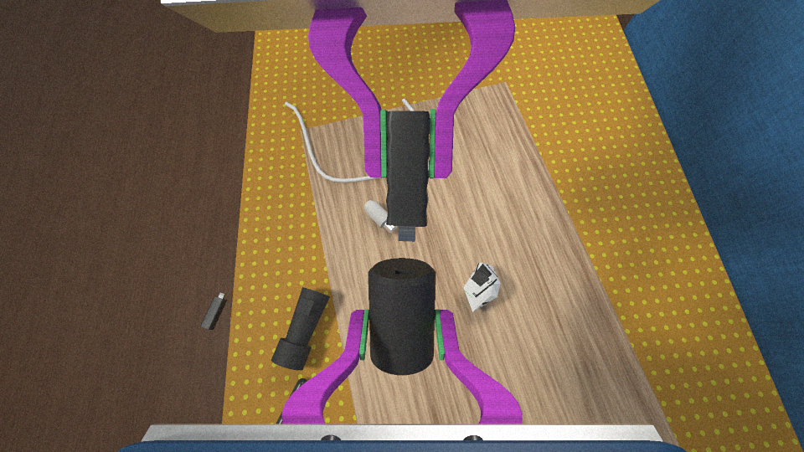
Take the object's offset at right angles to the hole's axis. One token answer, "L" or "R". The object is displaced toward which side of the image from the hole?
R

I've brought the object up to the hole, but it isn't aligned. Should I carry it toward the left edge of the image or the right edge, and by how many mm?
The left edge, 1 mm

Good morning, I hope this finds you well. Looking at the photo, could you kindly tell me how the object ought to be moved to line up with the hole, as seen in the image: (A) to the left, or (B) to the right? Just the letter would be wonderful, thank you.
A

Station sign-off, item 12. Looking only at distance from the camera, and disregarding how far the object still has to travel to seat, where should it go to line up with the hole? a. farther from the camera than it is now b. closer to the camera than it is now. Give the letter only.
a

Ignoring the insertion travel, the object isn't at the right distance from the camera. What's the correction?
Move it farther from the camera.
